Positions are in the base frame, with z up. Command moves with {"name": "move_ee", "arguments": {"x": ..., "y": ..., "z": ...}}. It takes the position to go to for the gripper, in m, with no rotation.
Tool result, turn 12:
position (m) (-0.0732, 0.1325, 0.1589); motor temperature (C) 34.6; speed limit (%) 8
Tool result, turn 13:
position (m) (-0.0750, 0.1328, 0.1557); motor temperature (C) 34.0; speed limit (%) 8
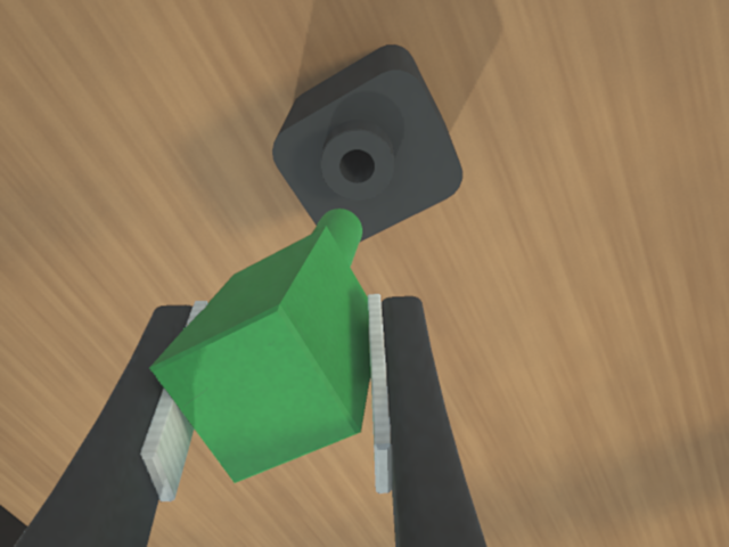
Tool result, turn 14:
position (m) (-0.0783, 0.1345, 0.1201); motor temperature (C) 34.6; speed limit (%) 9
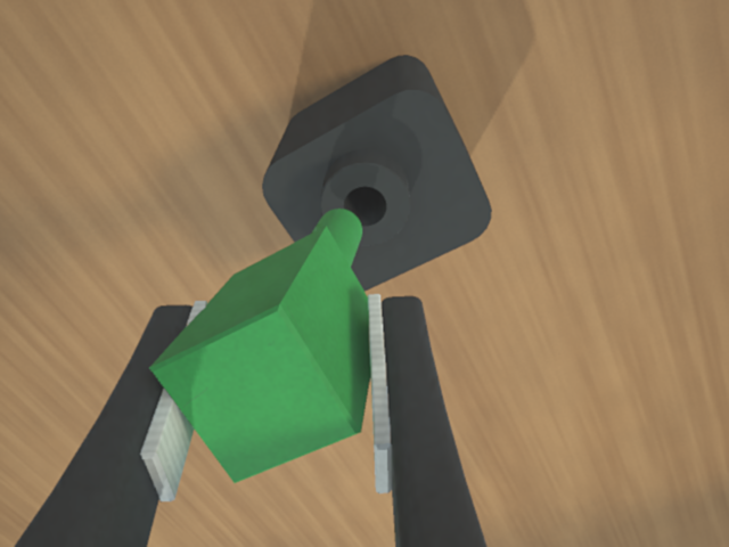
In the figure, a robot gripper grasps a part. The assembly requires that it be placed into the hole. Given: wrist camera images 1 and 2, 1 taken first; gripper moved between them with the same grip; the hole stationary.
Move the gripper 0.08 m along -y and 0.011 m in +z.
{"name": "move_ee", "arguments": {"x": -0.0783, "y": 0.0545, "z": 0.1311}}
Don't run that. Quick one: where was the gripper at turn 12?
(-0.0732, 0.1325, 0.1589)
